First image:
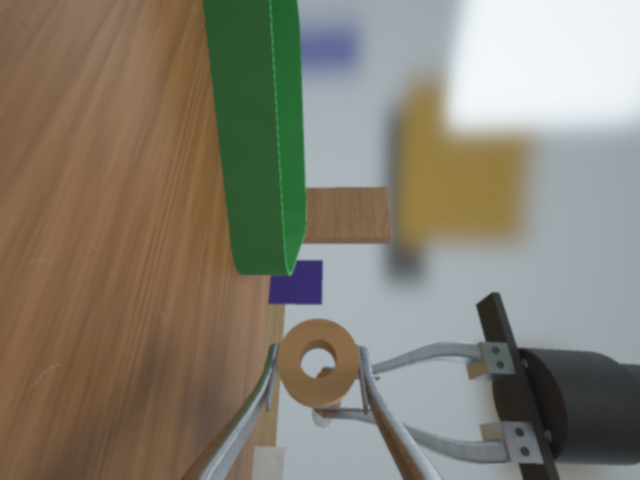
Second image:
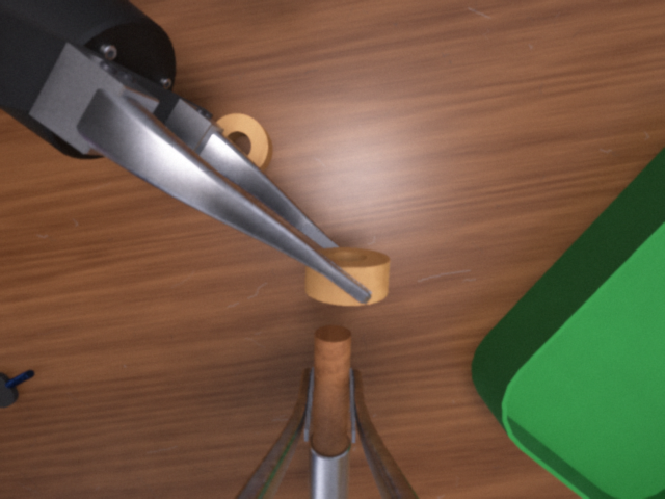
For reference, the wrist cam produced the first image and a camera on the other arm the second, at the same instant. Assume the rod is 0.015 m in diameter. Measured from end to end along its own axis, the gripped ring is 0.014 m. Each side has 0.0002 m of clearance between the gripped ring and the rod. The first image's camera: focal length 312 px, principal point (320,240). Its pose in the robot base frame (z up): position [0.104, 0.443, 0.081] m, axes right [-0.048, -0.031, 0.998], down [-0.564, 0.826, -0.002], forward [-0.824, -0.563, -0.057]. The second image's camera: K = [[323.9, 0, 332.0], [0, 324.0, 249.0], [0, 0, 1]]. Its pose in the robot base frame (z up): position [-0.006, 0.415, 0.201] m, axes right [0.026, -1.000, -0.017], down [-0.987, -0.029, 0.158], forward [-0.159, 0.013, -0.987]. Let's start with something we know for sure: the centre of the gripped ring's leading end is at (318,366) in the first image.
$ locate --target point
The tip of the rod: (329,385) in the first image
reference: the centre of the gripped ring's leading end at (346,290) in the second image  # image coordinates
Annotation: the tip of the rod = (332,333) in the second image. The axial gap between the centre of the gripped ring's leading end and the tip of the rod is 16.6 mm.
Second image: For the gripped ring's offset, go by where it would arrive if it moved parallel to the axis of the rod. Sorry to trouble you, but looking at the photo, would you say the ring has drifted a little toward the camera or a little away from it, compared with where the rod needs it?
away
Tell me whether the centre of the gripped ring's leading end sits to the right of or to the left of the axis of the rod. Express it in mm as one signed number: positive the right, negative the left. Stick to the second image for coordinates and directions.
4.9
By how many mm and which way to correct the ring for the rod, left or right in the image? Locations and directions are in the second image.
4.9 mm left
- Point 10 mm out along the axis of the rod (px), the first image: (330,381)
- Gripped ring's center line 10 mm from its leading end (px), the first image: (318,360)
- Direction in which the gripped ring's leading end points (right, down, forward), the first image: [-0.01, 0.56, 0.83]
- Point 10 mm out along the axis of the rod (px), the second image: (333,310)
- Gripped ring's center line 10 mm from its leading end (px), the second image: (347,266)
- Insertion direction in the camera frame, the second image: [-0.03, 0.98, 0.22]
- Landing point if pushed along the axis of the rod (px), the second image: (344,327)
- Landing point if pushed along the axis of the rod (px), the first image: (317,373)
